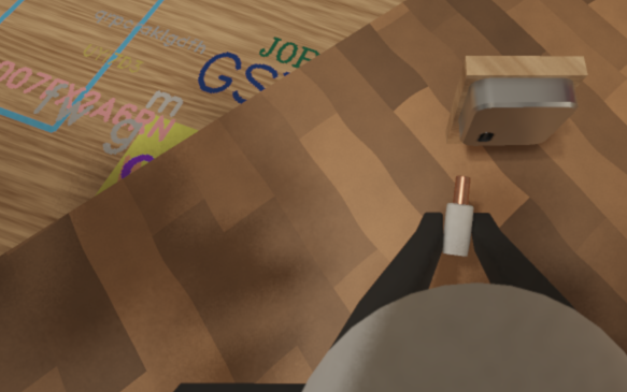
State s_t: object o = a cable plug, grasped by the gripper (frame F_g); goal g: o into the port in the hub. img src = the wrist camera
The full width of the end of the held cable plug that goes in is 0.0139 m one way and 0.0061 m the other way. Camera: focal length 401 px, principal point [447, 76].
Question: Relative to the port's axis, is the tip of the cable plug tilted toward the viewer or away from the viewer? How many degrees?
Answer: Toward, 3 degrees

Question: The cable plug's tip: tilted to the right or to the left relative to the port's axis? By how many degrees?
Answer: Right, 10 degrees

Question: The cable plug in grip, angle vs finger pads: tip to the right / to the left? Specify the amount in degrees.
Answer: Right, 7 degrees

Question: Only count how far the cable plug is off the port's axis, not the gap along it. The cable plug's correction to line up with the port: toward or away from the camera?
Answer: Away

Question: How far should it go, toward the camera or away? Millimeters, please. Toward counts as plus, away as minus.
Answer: -18.4 mm

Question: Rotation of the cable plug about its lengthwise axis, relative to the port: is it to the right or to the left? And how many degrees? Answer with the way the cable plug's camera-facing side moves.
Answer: Left, 5 degrees

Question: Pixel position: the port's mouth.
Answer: [485, 137]

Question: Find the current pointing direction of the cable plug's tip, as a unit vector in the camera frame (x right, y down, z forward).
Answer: [0.13, -0.92, 0.38]

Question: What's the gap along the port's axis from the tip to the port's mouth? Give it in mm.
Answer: 22.8 mm

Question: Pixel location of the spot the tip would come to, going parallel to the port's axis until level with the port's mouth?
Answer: [459, 126]

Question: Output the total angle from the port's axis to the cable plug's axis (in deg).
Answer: 11 degrees
